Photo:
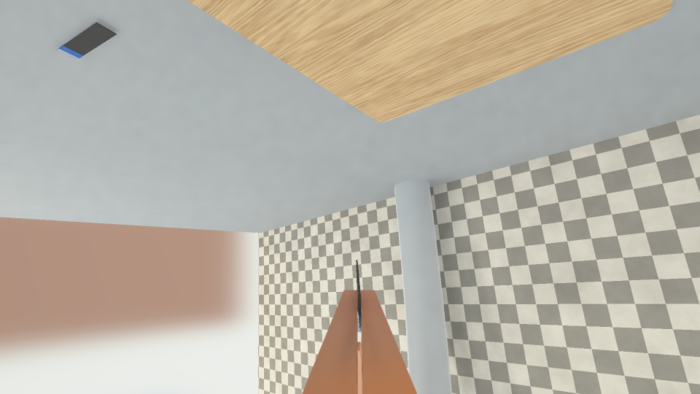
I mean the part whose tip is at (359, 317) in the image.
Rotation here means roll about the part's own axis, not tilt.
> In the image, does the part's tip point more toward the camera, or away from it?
away
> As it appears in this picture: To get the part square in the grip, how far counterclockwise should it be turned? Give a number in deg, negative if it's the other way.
-5
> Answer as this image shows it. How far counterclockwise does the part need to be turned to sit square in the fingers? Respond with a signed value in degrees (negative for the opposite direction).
-5
